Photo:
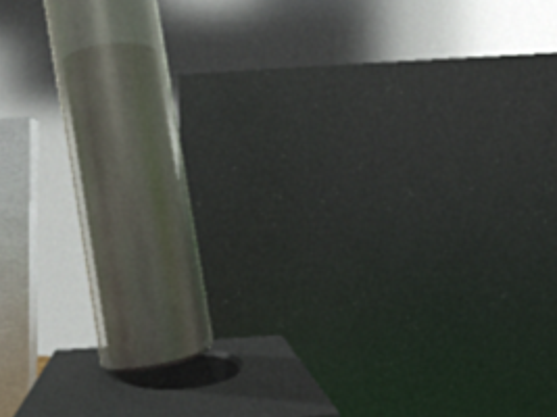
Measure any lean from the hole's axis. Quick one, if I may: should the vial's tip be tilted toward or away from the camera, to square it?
Away
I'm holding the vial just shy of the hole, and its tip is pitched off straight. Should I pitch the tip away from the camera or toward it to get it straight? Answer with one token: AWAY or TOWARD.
AWAY
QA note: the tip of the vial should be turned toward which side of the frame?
Left
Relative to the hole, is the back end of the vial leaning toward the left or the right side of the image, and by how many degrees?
Toward the left side, 8 degrees
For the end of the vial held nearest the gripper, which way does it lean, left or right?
left
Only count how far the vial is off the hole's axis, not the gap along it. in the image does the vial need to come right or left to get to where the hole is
right
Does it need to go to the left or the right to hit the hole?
right
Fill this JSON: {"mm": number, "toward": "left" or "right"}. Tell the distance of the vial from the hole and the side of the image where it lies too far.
{"mm": 4.3, "toward": "left"}
